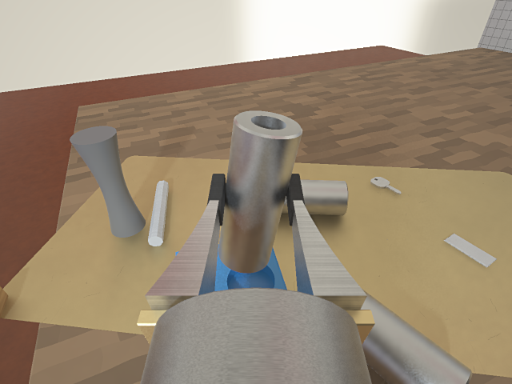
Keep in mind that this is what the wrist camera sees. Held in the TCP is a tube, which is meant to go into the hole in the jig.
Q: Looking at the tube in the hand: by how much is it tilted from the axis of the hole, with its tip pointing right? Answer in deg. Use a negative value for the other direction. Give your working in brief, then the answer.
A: Tip at (244, 252)
50 mm back along its center line: (255, 194)
If it were straight, that would be at (242, 201)
The difference has a component of 13.4 px right
At about 1.66 px/mm, that's 13.4 / 1.66 = 8.1 mm
Its back end leans asin(8.1 / 50) = 9° that way, so its tip points left
Answer: -9

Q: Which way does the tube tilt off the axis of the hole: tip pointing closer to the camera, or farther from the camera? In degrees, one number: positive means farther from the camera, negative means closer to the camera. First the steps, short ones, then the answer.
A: If it were straight, the tube would be seen about 36° from end-on
It's seen about 45° from end-on
Its back end leans 45 - 36 = 9° farther from the camera, so its tip points closer to the camera
Answer: -9

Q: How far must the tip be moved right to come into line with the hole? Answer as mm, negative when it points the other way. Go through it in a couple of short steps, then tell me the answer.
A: Tip at (244, 252), hole at (250, 280)
Gap along the axis ≈ 33.0 mm
Pushed straight in, it lands at (245, 278)
Its miss has a component of 5.4 px left
Scale that way ≈ 1.28 px/mm
Offset = 5.4 / 1.28 = 4.2 mm
Answer: 4.2

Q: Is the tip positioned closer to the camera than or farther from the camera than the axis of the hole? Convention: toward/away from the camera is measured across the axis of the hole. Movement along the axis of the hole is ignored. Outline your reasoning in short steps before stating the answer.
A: Tip at (244, 252), hole at (250, 280)
Gap along the axis ≈ 33.0 mm
Pushed straight in, it lands at (245, 278)
Its miss has a component of 2.2 px farther from the camera
Scale that way ≈ 1.14 px/mm
Offset = 2.2 / 1.14 = 1.9 mm
Answer: Farther

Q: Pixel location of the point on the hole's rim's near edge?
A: (251, 302)

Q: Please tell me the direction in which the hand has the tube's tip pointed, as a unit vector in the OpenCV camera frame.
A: [-0.15, 0.82, 0.55]

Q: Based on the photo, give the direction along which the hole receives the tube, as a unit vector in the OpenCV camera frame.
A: [0.00, 0.74, 0.67]

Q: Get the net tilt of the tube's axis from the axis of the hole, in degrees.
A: 12
